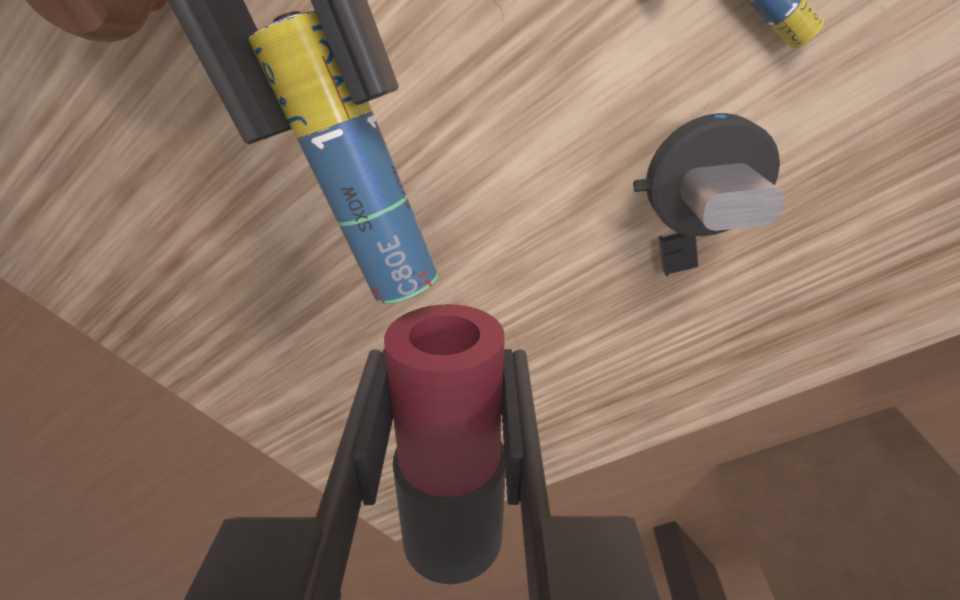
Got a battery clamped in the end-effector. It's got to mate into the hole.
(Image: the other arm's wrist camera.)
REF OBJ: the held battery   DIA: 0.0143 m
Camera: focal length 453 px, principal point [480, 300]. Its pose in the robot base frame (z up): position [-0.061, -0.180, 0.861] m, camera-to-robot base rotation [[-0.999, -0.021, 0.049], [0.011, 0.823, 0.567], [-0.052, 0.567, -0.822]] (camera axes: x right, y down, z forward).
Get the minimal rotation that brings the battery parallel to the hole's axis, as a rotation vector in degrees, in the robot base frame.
[-1, 2, -18]
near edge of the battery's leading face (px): [406, 301]
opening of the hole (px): [444, 334]

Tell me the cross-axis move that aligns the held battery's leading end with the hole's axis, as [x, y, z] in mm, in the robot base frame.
[-8.5, -0.5, 6.3]
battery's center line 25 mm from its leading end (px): [356, 173]

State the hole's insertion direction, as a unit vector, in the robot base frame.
[0.01, 1.00, 0.09]

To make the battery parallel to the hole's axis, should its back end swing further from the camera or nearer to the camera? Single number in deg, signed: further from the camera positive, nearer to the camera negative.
-4

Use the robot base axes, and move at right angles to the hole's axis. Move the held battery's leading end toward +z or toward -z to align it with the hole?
+z
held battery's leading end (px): [407, 286]
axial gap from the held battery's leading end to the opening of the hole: 7.5 mm
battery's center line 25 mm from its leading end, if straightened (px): [397, 167]

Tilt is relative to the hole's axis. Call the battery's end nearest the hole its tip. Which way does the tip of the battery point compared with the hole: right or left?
Right

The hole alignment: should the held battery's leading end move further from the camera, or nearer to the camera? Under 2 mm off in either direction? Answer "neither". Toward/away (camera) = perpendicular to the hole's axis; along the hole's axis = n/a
nearer

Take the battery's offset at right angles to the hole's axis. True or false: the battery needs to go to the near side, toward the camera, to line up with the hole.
True
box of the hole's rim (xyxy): [408, 315, 479, 355]
